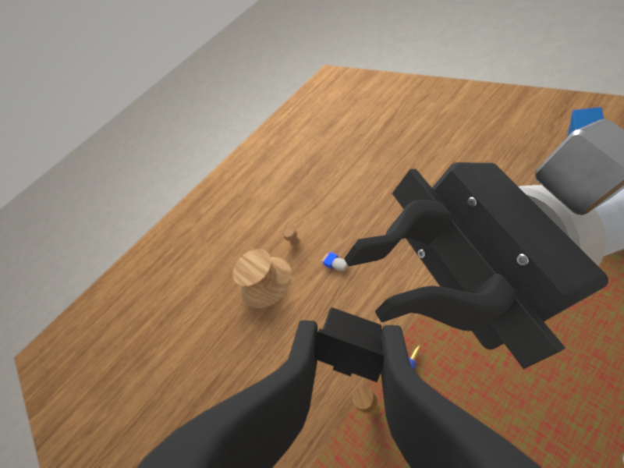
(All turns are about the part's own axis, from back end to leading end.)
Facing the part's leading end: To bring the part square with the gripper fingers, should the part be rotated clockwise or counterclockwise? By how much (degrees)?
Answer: clockwise, 16°
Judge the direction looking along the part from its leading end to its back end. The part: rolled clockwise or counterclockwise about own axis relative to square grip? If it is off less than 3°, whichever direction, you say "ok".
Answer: counterclockwise
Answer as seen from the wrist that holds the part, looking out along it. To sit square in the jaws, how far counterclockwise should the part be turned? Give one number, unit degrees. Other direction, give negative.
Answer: 16
